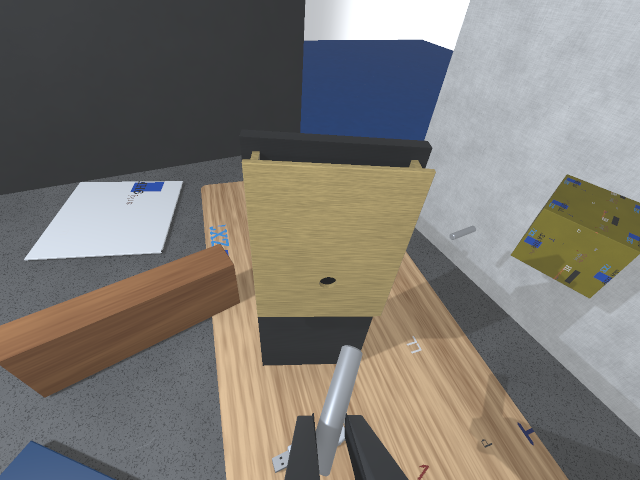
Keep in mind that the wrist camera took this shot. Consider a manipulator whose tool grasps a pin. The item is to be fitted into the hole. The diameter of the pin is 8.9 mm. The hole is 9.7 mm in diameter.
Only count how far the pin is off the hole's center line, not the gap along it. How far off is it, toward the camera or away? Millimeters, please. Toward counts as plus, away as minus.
+10.3 mm

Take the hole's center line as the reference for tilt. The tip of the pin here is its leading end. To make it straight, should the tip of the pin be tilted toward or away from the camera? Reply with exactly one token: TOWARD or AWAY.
AWAY

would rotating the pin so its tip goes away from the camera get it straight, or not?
yes

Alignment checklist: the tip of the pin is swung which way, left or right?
right

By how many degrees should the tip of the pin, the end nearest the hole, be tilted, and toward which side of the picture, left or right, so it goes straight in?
24° to the left

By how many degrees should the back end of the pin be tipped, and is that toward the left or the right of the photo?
24°, toward the right.

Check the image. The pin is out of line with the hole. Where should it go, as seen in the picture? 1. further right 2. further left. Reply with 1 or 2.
2

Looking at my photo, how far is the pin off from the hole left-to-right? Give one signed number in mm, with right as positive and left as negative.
+8.1 mm

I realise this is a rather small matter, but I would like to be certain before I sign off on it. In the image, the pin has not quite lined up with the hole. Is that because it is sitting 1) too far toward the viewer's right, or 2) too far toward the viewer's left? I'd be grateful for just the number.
1
